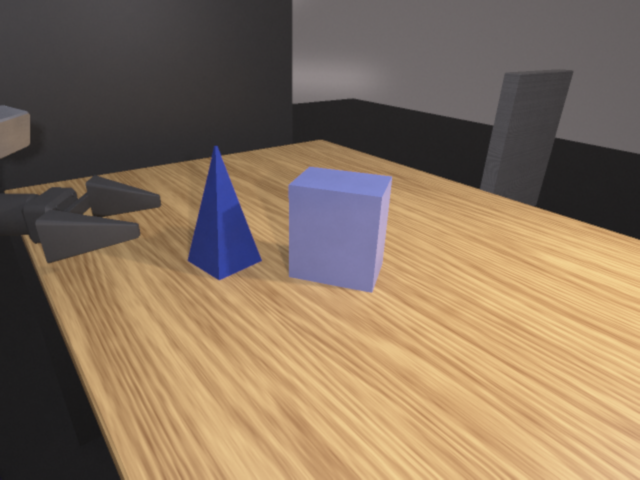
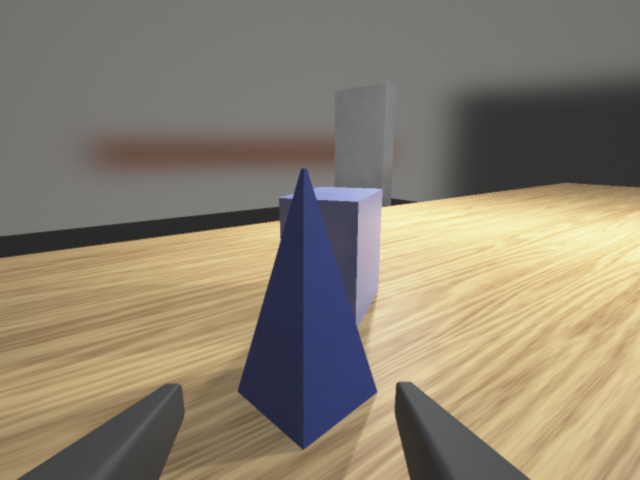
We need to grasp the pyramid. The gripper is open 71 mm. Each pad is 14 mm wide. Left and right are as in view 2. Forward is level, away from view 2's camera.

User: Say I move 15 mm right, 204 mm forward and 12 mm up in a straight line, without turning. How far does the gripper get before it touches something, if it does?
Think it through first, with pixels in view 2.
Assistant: Path of the gripper's tip: (289, 398) to (325, 229)
Height above the table: 53 mm to 66 mm
After 124 mm, the body of the gripper hits the pyramid at (303, 325).
Answer: About 124 mm
